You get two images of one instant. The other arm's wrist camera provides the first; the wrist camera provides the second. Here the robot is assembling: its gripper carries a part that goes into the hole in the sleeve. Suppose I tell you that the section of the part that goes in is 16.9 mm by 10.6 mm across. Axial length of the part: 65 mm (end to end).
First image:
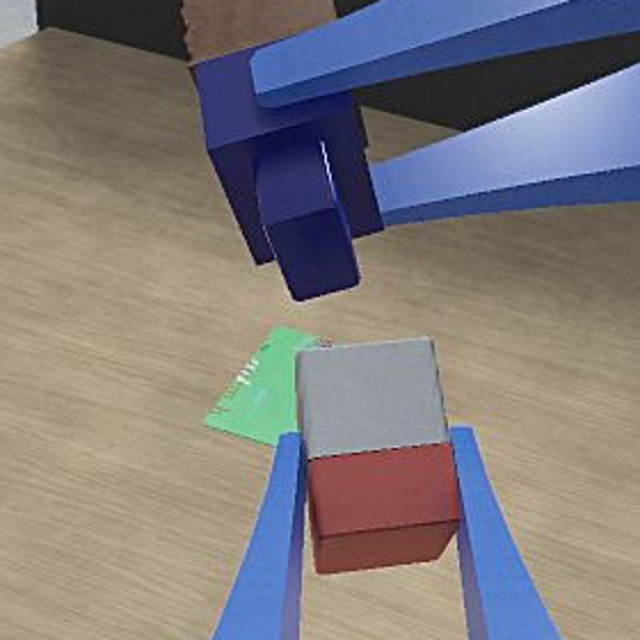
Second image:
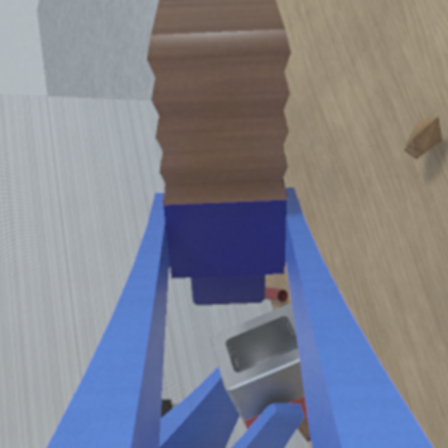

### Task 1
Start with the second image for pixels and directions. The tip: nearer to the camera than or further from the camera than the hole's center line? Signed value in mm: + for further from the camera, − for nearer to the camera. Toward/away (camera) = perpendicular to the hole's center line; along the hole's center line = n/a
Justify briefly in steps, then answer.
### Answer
The second image: tip at (228, 289), hole at (261, 343)
The first image: tip at (314, 257), hole at (359, 378)
Let g be the gap along the axis, d the offset away from the second image's camera, and s the offset to the right in the second image
s ≈ -2.0 mm
In the second image it looks 14.3 mm out along the axis: 0.63 g + 0.78 d + 0.01 s = 14.3
In the first image it looks 17.5 mm out along the axis: 0.93 g + 0.06 d - 0.36 s = 17.5
Solving: g = 17.8 mm, d = 4.0 mm
Final answer: 4.0
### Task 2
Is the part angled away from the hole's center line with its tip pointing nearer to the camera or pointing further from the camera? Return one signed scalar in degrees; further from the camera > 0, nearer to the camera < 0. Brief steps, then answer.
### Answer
If it were straight, the part would be seen about 45° from end-on
It's seen about 47° from end-on
Its rear end leans 47 - 45 = 2° further from the camera, so its tip points nearer to the camera
Final answer: -2
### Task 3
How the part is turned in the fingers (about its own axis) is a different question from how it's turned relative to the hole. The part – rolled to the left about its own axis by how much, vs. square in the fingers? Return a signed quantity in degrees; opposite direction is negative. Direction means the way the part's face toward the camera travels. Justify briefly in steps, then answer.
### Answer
Across its tip, its midline runs from (194, 290) to (262, 287)
Square in the fingers, that would run from (194, 290) to (262, 287)
So it's rolled about 0°
Final answer: 0
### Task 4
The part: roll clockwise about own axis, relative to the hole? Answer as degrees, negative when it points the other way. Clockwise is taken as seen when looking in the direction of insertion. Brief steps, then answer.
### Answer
Across its tip, its midline runs from (194, 290) to (262, 287)
Matched to the hole, that would run from (195, 295) to (261, 283)
So it's rolled about 12° clockwise
Final answer: 12
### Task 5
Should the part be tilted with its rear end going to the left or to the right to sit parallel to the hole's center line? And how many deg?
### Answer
16° left
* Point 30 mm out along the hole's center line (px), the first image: (331, 187)
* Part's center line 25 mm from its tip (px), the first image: (290, 140)
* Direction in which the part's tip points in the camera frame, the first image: [0.18, 0.82, -0.54]
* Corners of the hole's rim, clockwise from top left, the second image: (223, 340), (286, 314), (301, 346), (235, 374)
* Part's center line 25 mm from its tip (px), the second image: (224, 200)
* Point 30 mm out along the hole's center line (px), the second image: (225, 261)
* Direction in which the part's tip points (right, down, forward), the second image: [0.04, 0.83, 0.56]
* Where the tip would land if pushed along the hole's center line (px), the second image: (249, 335)
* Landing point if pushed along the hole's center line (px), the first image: (331, 375)
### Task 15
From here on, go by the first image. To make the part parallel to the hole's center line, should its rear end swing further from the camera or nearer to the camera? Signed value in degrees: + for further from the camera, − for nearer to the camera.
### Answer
-16
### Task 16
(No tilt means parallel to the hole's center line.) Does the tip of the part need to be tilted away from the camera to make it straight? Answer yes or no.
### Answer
yes
